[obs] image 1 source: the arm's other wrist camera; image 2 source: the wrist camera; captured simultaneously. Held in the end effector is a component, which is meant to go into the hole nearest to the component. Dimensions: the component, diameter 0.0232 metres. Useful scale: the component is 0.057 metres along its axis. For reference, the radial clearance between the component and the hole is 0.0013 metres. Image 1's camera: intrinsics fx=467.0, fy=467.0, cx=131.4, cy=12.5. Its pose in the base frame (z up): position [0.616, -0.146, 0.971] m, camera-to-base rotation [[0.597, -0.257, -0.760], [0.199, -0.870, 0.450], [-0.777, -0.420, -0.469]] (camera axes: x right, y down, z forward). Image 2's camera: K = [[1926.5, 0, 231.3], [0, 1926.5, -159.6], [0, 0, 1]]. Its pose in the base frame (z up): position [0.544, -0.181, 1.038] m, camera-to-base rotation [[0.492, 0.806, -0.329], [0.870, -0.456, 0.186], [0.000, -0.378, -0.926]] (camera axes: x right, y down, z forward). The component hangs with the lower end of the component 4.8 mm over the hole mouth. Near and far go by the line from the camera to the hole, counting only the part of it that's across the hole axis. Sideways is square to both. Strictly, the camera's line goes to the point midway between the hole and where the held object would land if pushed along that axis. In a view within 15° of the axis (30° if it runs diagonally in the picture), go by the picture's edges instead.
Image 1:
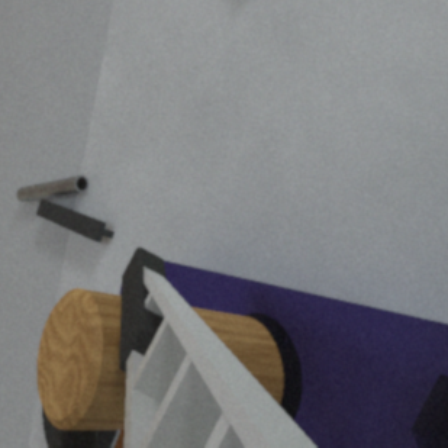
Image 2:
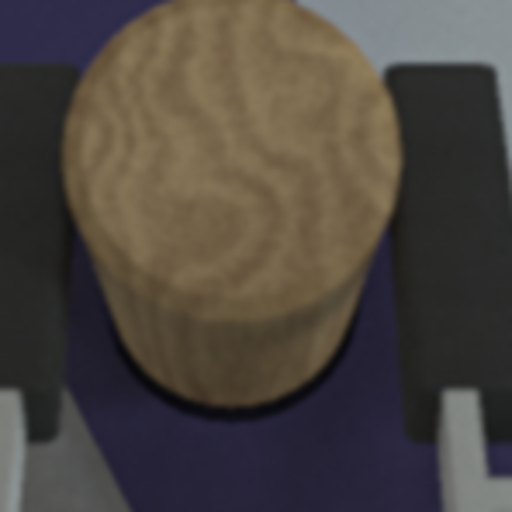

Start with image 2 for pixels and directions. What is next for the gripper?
It's lined up and straight, so push it straight in.
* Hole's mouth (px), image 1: (260, 369)
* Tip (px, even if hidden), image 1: (249, 369)
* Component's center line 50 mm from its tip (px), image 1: (92, 355)
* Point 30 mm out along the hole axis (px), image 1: (177, 362)
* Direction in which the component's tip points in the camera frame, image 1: [0.78, 0.42, 0.47]
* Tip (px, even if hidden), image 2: (231, 281)
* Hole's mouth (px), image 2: (231, 287)
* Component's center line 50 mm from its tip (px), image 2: (231, 168)
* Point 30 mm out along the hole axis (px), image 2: (231, 228)
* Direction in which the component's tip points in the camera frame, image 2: [0.00, 0.37, 0.93]
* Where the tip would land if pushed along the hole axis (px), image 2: (231, 289)
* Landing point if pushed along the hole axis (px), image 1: (260, 370)
